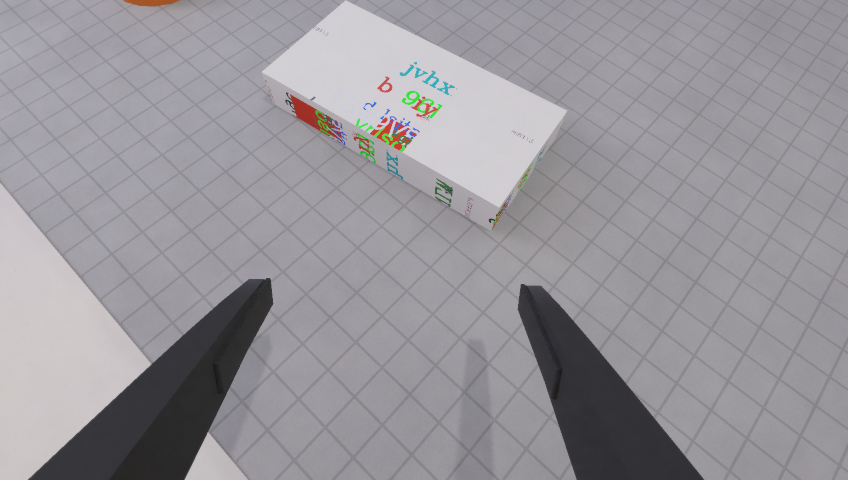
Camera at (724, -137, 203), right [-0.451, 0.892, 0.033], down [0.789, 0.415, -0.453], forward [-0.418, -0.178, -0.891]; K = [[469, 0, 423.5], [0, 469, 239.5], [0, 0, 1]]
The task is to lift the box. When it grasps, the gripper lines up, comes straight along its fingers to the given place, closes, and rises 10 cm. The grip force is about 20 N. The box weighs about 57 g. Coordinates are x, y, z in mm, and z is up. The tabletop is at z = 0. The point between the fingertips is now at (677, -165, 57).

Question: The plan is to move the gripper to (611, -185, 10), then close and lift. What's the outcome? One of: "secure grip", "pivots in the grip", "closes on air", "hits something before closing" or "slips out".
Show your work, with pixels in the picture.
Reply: Open fingertips: (344, 193) and (511, 198)
Their height above the table: 10 mm
Way in: a finger hits the box at (513, 191).
Answer: hits something before closing

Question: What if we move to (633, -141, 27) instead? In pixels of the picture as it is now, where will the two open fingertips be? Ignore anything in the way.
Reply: (402, 253) and (596, 258)
